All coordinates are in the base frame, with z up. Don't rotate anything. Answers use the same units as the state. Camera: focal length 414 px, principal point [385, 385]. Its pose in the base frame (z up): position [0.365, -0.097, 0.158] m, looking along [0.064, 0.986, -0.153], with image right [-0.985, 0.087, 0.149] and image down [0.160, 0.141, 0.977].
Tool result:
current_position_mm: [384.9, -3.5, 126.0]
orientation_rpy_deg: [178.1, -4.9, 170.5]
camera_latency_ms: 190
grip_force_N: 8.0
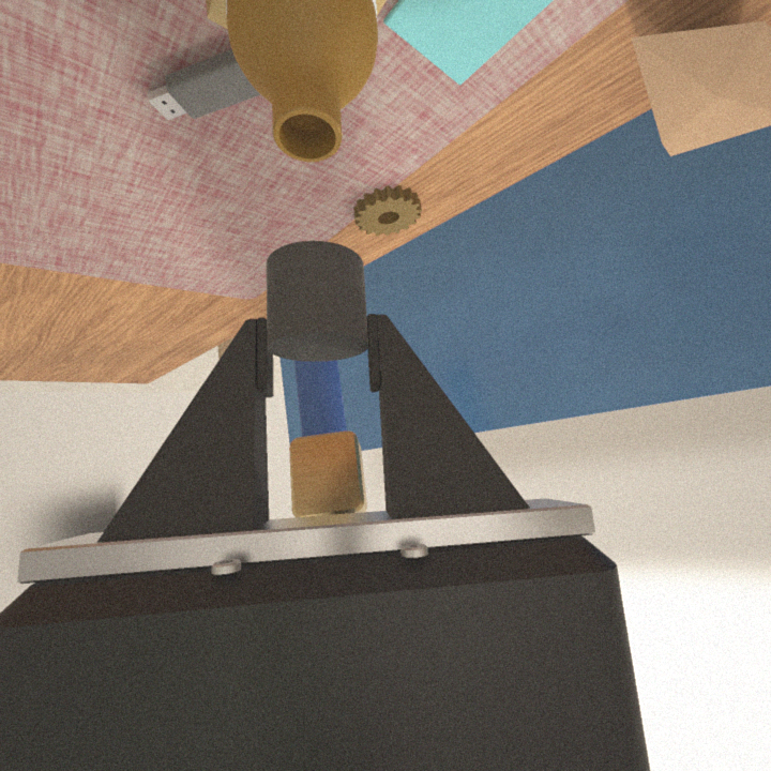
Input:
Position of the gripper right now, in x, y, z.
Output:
[384.9, -3.5, 126.0]

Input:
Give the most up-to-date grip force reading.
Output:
8.0 N

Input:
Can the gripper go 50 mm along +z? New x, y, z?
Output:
[384.9, -3.5, 176.0]
